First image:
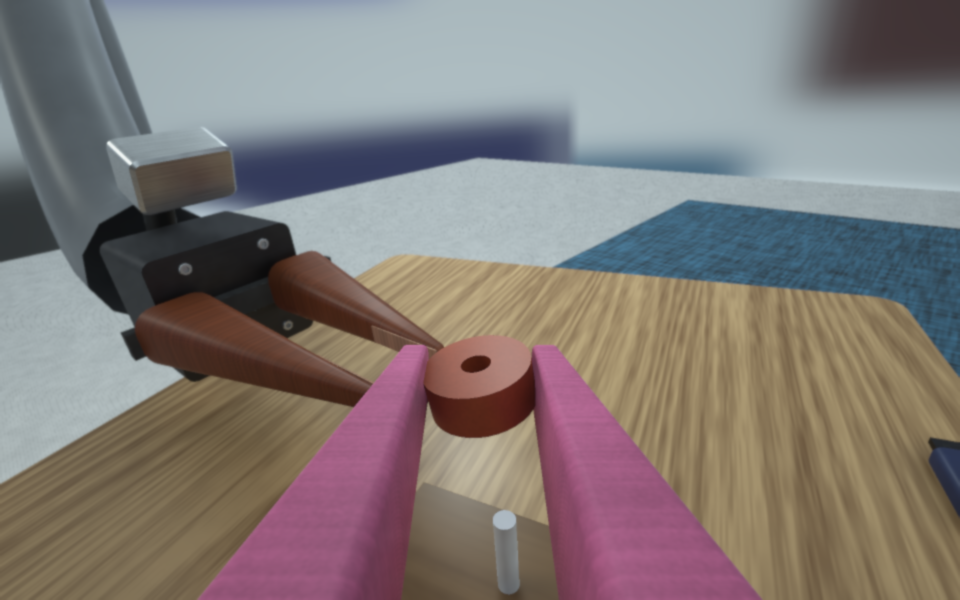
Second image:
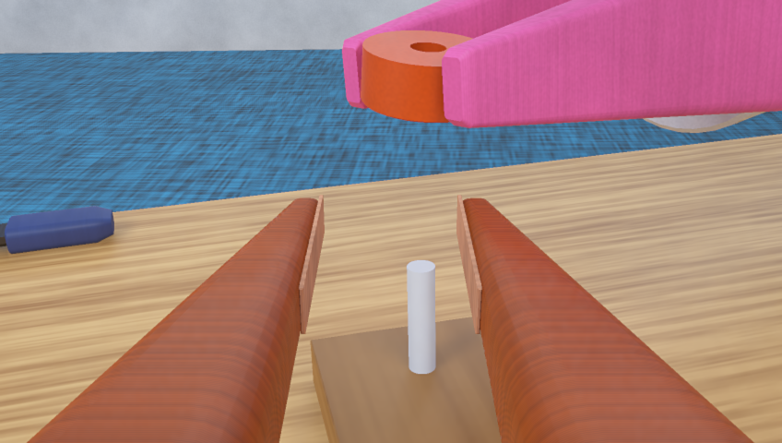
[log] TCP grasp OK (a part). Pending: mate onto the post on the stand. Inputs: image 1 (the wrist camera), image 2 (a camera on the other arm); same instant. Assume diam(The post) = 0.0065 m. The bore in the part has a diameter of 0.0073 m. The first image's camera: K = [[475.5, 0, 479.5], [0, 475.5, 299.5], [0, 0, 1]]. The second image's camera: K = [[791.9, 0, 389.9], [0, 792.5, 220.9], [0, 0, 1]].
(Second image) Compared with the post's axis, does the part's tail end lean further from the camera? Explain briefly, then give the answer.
Lower end at (424, 100)
10 mm back along its center line: (427, 52)
If it were straight, that would be at (423, 51)
The difference has a component of 0.8 px nearer to the camera
At about 0.96 px/mm, that's 0.8 / 0.96 = 0.8 mm
Its tail end leans asin(0.8 / 10) = 5° that way, so its lower end points further from the camera
=> no

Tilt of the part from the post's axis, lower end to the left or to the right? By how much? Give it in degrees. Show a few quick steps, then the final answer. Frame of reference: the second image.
Lower end at (424, 100)
10 mm back along its center line: (427, 52)
If it were straight, that would be at (423, 51)
The difference has a component of 4.2 px to the right
At about 5.02 px/mm, that's 4.2 / 5.02 = 0.8 mm
Its tail end leans asin(0.8 / 10) = 5° that way, so its lower end points to the left
=> 5° left

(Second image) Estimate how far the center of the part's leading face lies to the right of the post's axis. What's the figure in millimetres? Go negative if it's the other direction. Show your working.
Lower end at (424, 100), post at (420, 266)
Gap along the axis ≈ 39.1 mm
Pushed straight on, it lands at (426, 272)
Its miss has a component of 4.9 px to the right
Scale that way ≈ 4.43 px/mm
Offset = 4.9 / 4.43 = 1.1 mm
=> +1.1

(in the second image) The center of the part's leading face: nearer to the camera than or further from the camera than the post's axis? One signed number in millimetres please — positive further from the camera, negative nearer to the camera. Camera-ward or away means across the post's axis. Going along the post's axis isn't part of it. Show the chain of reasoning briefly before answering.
The second image: lower end at (424, 100), post at (420, 266)
The first image: lower end at (484, 401), post at (504, 519)
Let g be the gap along the axis, d the offset away from the second image's camera, and s the offset to the right in the second image
s ≈ 1.1 mm
In the second image it looks 33.8 mm out along the axis: 0.9 g + 0.44 d = 33.8
In the first image it looks 26.3 mm out along the axis: 0.65 g - 0.51 d - 0.56 s = 26.3
Solving: g = 39.0 mm, d = -3.0 mm
=> -3.0
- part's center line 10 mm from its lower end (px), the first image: (476, 367)
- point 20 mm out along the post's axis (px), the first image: (500, 464)
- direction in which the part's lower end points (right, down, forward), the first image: [0.18, 0.89, 0.42]
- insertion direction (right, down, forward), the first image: [0.07, 0.91, 0.41]
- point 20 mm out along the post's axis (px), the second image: (419, 183)
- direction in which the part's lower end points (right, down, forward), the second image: [-0.05, 0.88, 0.46]
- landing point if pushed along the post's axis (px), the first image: (493, 516)
